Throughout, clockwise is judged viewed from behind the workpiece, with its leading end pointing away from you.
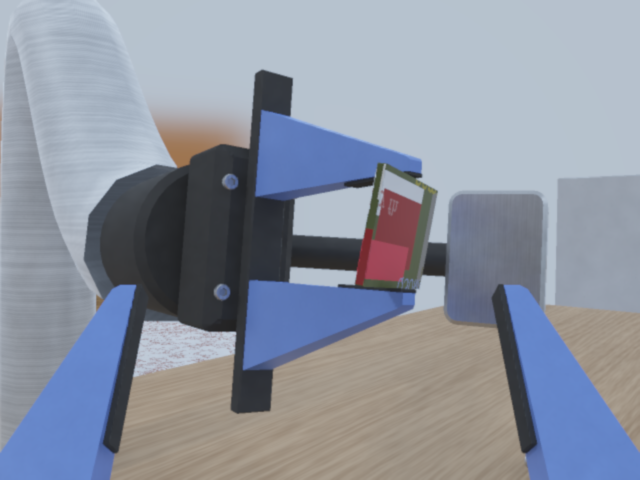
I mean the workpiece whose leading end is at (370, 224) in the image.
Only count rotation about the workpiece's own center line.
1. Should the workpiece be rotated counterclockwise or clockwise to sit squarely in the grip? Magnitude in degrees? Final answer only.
8 degrees clockwise
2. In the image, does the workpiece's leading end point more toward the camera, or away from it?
Toward
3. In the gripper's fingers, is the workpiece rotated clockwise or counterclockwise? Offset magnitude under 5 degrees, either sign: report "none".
Counterclockwise
